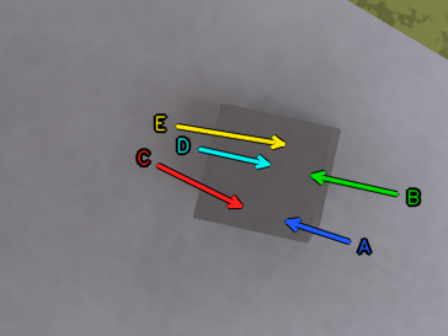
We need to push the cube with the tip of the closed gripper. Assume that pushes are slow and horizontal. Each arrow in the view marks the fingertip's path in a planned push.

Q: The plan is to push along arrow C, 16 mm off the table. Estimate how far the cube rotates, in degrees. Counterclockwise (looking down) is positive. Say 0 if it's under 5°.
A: 17

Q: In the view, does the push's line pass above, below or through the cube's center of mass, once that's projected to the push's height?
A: Below it

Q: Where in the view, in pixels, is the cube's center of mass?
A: (274, 169)

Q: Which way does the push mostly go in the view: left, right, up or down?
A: right

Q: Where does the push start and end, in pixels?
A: From (158, 165) to (240, 206)
